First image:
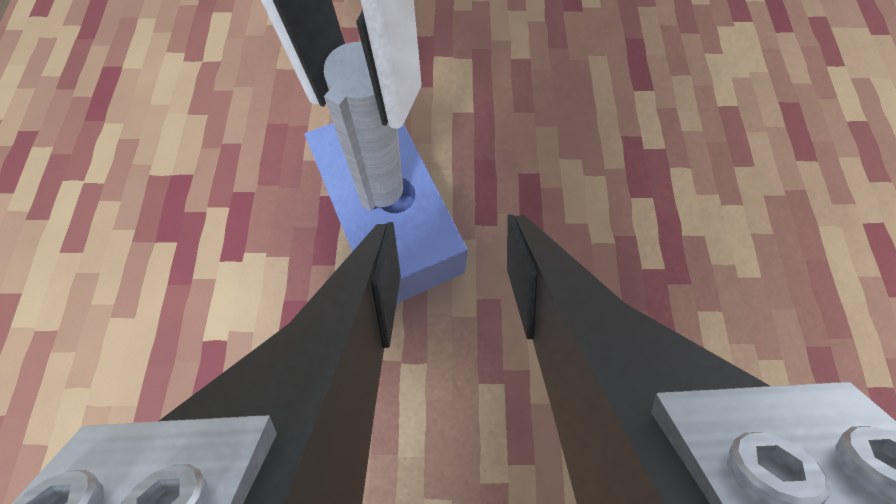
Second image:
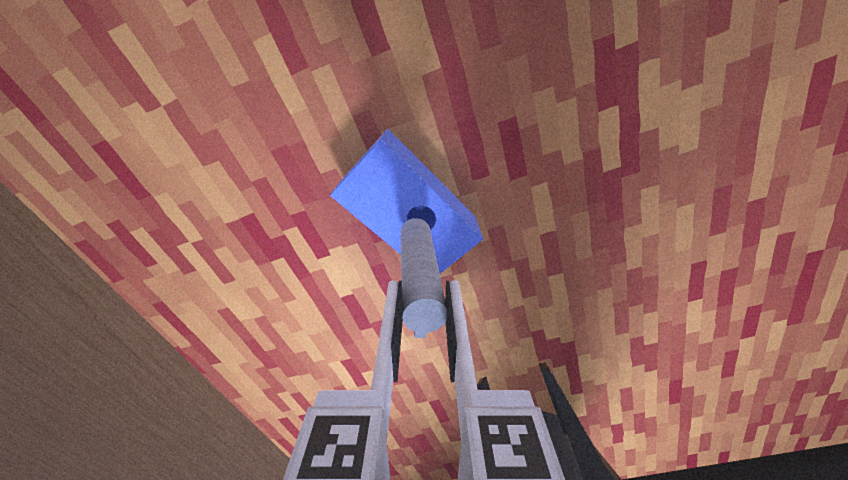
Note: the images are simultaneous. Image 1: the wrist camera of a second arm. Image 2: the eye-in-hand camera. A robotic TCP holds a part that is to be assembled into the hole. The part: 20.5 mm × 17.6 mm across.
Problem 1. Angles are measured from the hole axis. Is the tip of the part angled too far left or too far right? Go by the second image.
Too far left
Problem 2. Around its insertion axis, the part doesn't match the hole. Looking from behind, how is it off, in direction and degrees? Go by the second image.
Counter-clockwise by 34.0°
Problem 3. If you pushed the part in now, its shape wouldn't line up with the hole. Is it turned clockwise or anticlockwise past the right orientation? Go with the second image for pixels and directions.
It's turned anticlockwise past it.
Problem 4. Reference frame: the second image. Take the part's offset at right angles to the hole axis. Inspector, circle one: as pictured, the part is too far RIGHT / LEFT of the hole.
Left
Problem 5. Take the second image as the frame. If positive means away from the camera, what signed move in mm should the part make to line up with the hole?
-3.4 mm
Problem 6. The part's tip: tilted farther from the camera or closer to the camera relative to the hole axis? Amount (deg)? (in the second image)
0.6 degrees closer
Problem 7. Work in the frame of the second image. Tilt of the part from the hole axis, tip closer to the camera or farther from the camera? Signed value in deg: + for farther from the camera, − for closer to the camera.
-0.6
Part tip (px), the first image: (382, 187)
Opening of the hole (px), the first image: (395, 194)
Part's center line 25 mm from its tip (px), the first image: (376, 158)
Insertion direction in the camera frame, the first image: [0.00, 0.33, 0.94]
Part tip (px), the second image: (415, 231)
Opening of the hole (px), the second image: (421, 219)
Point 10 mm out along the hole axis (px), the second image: (421, 227)
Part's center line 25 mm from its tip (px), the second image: (418, 254)
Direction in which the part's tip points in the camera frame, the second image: [-0.08, -0.49, 0.87]
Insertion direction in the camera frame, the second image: [0.00, -0.48, 0.88]
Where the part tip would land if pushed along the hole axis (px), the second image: (415, 224)
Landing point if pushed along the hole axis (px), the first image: (385, 198)
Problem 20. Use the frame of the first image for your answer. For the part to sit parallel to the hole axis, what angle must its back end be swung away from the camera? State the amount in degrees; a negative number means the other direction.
3.4
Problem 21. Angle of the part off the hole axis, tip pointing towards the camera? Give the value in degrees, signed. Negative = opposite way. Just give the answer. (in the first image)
-3.4
